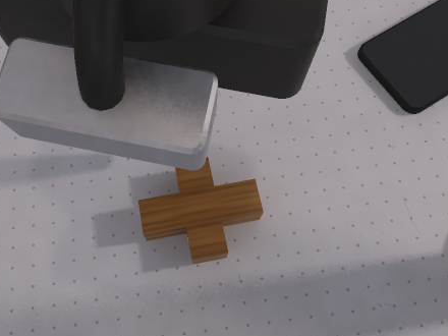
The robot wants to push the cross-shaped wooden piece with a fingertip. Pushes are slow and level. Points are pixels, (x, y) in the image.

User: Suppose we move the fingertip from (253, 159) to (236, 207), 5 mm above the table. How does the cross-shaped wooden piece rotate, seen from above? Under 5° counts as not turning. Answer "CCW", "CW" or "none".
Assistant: CW
